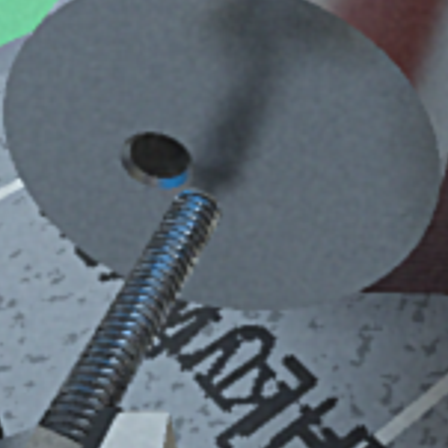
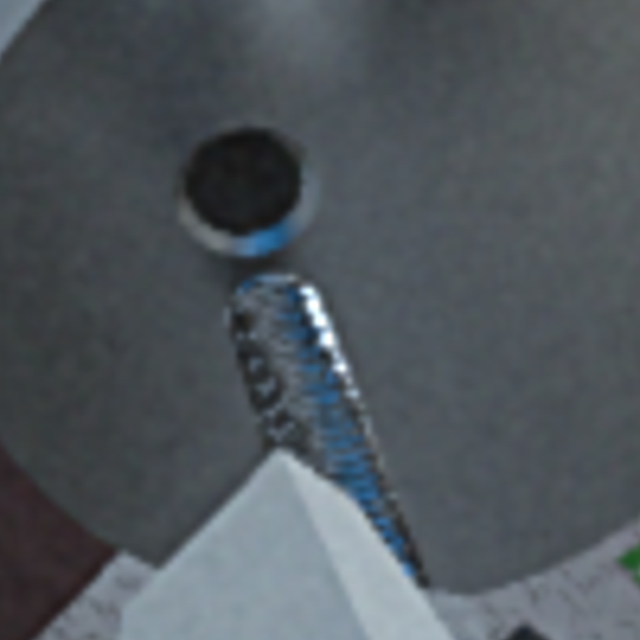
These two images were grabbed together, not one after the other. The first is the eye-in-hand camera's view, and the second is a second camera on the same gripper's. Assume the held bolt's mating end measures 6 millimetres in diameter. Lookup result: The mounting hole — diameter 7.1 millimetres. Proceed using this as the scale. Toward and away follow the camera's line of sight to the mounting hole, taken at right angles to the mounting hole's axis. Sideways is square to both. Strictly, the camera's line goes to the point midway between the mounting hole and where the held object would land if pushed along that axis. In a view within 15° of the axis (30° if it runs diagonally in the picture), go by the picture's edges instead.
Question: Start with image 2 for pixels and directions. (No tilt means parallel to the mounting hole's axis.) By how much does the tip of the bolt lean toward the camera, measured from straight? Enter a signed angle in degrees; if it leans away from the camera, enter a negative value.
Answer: -2.8°
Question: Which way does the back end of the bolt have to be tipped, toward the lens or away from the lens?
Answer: Away from the lens
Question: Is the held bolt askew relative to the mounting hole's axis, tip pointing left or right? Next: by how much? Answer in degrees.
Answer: right, 1.4°
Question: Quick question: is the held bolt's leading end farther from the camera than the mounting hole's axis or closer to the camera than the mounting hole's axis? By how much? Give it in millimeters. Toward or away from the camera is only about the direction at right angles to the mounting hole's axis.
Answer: farther, 6.8 mm
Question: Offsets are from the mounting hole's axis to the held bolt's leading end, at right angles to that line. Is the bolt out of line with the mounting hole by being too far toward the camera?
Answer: No
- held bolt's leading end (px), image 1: (199, 206)
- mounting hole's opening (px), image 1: (156, 160)
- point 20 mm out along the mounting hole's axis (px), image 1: (79, 296)
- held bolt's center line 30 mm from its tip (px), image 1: (66, 436)
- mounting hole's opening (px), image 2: (246, 191)
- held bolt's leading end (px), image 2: (274, 314)
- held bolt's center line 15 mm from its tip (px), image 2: (323, 458)
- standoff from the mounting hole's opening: 2.6 mm
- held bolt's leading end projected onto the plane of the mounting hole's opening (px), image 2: (265, 290)
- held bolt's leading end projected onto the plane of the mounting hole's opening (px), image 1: (207, 190)
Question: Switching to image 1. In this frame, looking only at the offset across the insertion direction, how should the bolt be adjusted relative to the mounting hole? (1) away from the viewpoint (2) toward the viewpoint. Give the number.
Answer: 2
